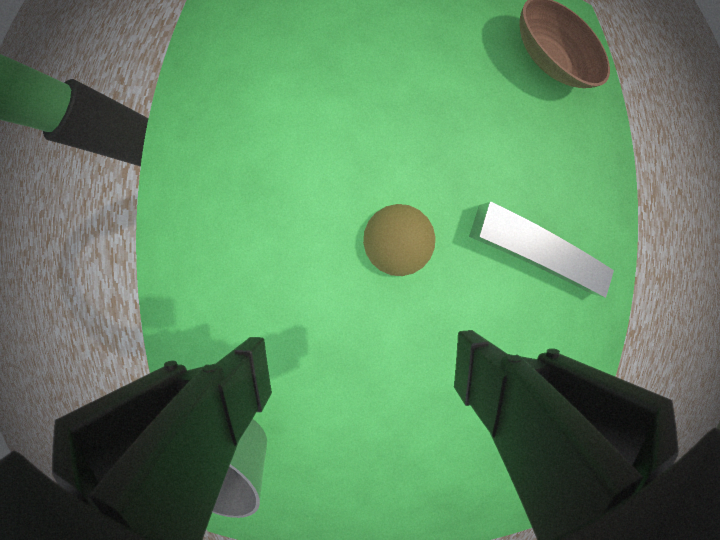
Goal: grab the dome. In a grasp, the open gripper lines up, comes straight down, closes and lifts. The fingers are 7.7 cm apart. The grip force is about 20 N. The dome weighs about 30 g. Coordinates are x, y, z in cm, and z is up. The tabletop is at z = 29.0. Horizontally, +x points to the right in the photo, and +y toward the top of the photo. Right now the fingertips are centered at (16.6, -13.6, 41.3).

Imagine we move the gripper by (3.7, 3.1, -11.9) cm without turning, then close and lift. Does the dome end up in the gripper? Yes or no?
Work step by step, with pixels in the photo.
Open fingertips: (358, 265) and (453, 262)
Their height above the table: 0.4 cm
Way in: clear.
The fingers overlap it by 2.4 cm from their tips.
Width at the pads: 5.5 cm
Once gripped, the pads press on it about 20° from head-on.
Weight: about 30 g
Center of mass: (401, 240), 1.8 cm horizontally from the middle of where it's gripped
The pads can hold that.
Answer: Yes
